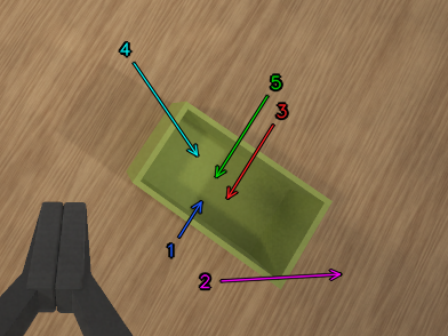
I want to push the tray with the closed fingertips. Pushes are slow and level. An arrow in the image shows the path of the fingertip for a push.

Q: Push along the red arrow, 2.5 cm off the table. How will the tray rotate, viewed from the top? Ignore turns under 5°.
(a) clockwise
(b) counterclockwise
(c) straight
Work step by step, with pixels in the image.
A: The push goes from (273, 125) to (227, 197).
In the image, it goes mostly down.
The center of mass is at (217, 183). Projected to the push's height, it's at (221, 185).
The push's line passes right of the center of mass.
Pushing down, right of the center of mass, turns it clockwise.
Answer: a
